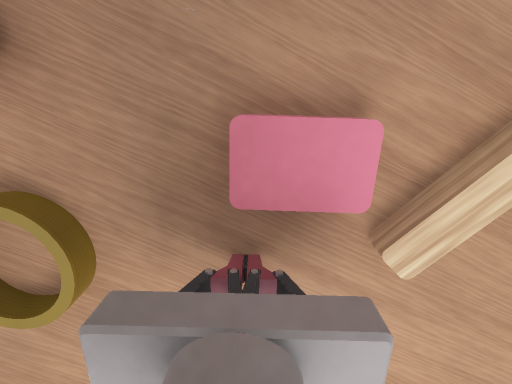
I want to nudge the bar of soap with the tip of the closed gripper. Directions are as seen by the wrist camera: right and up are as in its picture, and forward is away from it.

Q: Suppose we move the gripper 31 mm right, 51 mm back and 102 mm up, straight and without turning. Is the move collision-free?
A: No

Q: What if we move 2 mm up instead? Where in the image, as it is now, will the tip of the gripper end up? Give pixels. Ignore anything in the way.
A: (246, 259)

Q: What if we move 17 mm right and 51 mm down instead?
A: (269, 333)

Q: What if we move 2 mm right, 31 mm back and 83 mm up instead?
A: (247, 134)

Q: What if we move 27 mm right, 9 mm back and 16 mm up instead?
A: (285, 241)
